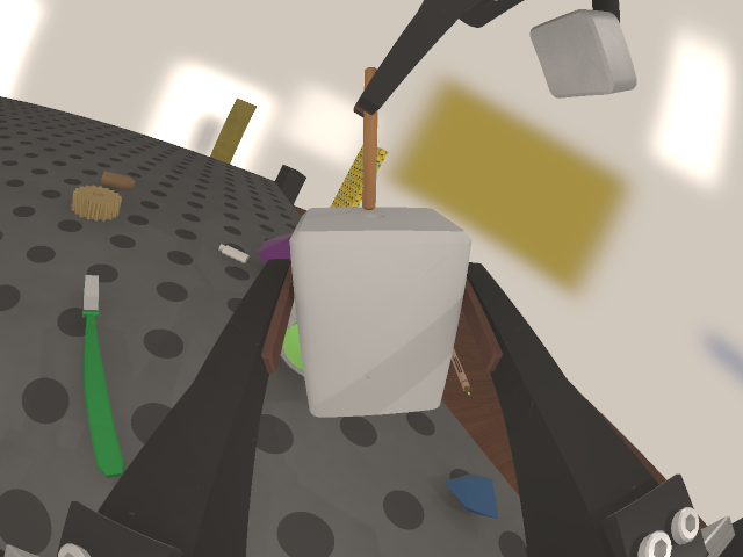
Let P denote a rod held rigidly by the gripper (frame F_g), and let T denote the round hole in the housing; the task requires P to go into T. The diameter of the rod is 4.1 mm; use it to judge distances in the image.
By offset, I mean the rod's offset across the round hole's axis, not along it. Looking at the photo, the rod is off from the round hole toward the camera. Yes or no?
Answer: No
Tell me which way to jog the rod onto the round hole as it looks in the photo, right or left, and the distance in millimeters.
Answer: Right, 1.7 millimeters
